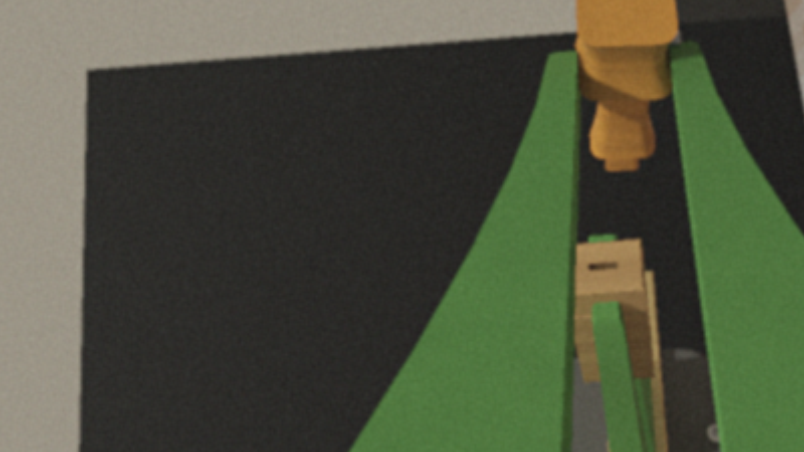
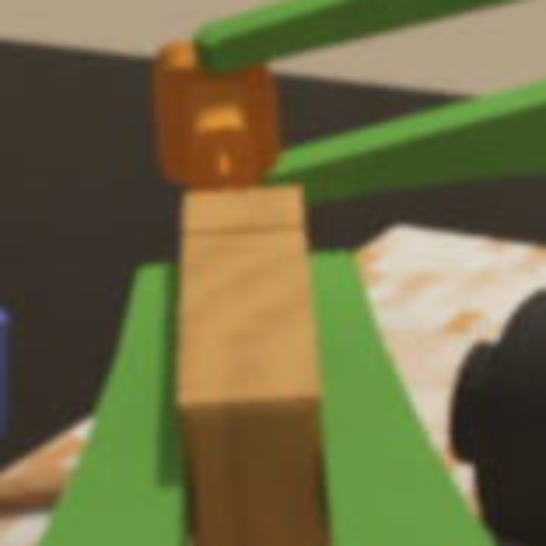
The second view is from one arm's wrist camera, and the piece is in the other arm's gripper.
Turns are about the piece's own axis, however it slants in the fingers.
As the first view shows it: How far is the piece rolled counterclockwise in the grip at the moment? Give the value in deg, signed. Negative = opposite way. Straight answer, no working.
0.1
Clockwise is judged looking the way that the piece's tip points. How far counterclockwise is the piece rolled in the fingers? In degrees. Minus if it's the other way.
0.1
